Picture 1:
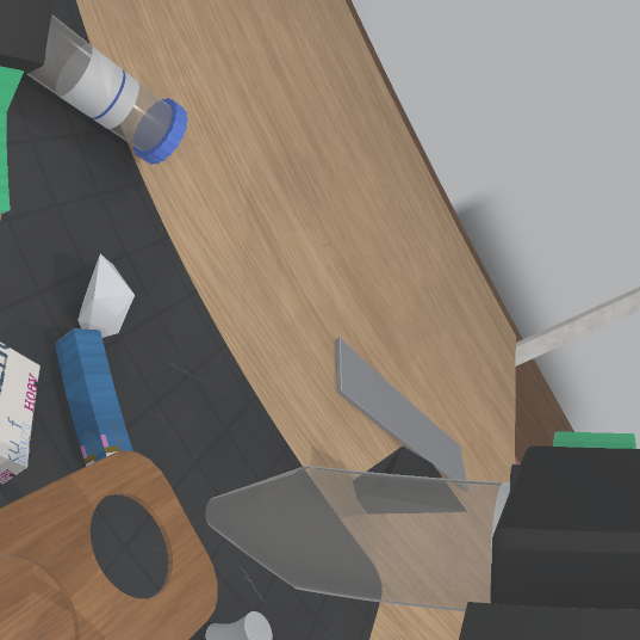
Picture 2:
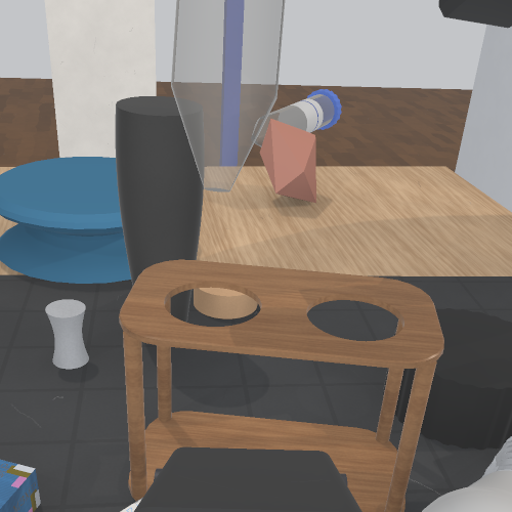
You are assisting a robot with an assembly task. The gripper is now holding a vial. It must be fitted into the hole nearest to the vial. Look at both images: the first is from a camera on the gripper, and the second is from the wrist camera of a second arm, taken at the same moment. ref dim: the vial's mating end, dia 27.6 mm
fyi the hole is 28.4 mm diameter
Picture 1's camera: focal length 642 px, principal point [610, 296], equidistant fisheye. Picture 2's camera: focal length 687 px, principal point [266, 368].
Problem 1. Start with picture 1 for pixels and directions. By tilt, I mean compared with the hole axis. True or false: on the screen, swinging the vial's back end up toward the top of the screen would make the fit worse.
False
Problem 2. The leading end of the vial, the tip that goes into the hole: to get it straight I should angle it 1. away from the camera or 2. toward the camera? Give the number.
1
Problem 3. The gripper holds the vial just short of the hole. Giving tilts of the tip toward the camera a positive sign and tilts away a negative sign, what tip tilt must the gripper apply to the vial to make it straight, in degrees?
-5°
